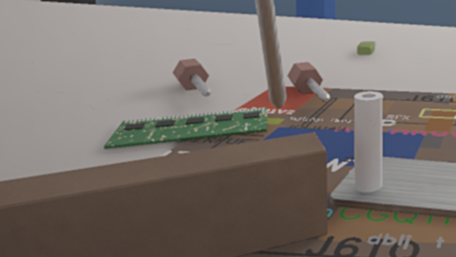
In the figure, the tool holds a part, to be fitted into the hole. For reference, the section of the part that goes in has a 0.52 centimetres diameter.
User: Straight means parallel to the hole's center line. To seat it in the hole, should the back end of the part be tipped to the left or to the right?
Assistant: right
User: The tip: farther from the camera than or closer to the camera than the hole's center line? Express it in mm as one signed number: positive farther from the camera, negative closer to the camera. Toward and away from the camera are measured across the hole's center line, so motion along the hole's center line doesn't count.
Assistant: -29
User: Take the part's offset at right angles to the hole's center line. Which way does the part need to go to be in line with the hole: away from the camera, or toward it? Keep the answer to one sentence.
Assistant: It needs to go away from the camera.
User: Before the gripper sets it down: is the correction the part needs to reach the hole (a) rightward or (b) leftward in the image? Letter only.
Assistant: a
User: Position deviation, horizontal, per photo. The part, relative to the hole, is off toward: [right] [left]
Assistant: Left
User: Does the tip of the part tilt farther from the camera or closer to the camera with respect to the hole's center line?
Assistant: farther
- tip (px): [279, 106]
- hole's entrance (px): [368, 95]
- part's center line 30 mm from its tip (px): [267, 23]
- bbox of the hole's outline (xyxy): [361, 93, 375, 97]
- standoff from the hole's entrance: 7 mm
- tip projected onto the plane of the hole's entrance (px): [279, 127]
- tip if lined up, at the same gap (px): [368, 78]
